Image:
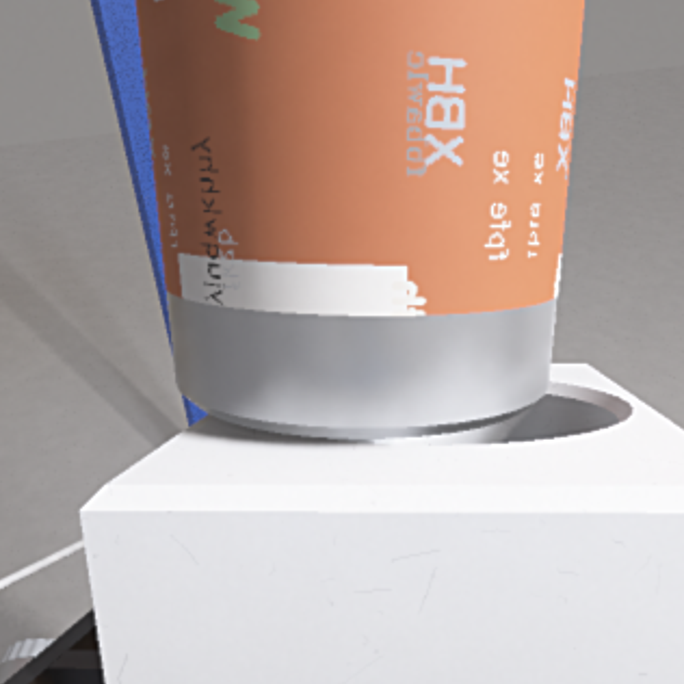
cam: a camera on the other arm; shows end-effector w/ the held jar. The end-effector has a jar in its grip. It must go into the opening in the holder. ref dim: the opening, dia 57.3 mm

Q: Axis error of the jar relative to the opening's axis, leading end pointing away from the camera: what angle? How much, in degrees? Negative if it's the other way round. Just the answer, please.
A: +5
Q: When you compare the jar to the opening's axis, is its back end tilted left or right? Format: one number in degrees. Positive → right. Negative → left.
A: +1
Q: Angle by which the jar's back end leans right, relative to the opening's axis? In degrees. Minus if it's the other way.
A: +1
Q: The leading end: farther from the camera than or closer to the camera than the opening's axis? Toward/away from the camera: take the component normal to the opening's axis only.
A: Closer
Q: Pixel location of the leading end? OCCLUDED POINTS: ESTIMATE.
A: (365, 387)
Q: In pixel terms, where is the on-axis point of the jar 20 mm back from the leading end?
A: (364, 250)
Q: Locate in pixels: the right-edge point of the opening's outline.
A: (613, 400)
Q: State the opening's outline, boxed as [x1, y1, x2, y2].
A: [258, 376, 619, 441]
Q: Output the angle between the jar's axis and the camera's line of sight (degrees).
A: 76
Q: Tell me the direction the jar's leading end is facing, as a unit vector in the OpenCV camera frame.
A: [-0.02, 0.92, 0.40]
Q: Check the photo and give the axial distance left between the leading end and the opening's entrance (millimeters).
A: 3.2
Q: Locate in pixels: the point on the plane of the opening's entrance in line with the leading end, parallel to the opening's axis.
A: (365, 408)
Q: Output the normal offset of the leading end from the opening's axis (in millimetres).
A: 12.8
